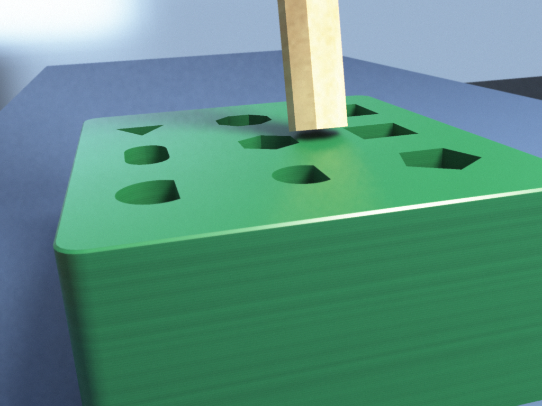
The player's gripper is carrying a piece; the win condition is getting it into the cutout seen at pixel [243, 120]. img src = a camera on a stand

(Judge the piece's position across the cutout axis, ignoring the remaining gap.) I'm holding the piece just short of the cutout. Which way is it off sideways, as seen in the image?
Right.
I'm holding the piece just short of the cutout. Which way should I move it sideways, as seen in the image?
Left.
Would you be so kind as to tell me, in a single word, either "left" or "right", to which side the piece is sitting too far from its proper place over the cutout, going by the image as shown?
right
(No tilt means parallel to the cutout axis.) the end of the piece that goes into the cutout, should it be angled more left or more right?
left
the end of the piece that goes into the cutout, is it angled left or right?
right
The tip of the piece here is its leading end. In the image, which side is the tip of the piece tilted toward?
Right
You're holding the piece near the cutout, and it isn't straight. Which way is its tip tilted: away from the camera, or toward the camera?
toward
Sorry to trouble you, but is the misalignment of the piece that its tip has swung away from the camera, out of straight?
No
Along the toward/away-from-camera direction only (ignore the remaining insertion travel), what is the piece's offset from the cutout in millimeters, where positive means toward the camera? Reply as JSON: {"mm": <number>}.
{"mm": 31.8}
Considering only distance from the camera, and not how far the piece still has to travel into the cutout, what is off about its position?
It is too close to the camera
